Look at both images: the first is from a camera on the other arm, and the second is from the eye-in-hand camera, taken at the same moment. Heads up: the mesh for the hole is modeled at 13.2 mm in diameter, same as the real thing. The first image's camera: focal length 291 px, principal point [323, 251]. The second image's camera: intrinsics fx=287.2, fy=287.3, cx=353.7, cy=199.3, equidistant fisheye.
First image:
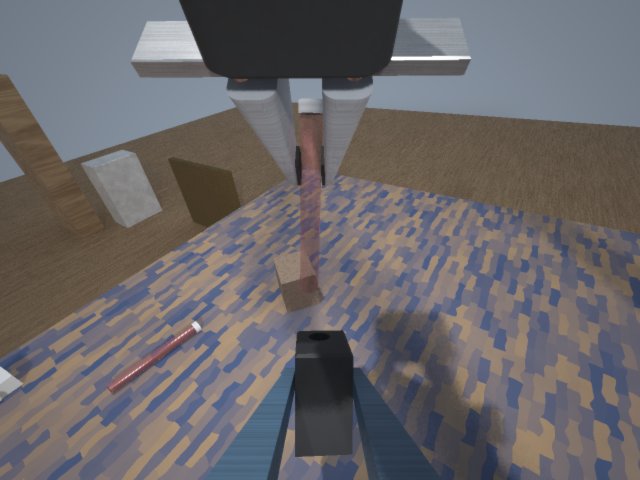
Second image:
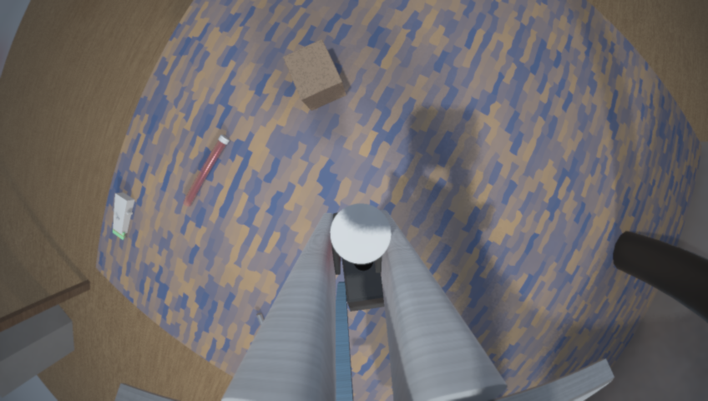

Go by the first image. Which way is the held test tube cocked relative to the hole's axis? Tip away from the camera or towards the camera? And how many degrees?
16° away
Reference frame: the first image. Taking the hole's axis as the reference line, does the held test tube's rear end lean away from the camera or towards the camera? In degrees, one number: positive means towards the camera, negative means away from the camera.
16
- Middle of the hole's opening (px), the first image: [319, 336]
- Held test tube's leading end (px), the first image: [309, 288]
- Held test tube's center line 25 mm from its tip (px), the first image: [309, 249]
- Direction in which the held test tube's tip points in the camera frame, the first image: [-0.03, 0.94, 0.35]
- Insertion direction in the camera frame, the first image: [0.00, 1.00, 0.08]
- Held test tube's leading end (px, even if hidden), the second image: [353, 251]
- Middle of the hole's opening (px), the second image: [363, 261]
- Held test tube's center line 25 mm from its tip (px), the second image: [353, 249]
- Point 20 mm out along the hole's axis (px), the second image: [363, 252]
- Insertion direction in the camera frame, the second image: [0.03, 0.48, 0.88]
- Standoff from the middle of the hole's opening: 30.2 mm
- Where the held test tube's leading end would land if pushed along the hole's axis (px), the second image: [354, 265]
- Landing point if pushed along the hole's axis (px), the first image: [309, 337]
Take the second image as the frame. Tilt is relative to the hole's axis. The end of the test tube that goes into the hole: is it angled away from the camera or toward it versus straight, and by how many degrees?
Away from the camera, 16°
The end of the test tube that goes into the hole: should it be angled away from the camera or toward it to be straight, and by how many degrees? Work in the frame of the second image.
Toward the camera, 16°
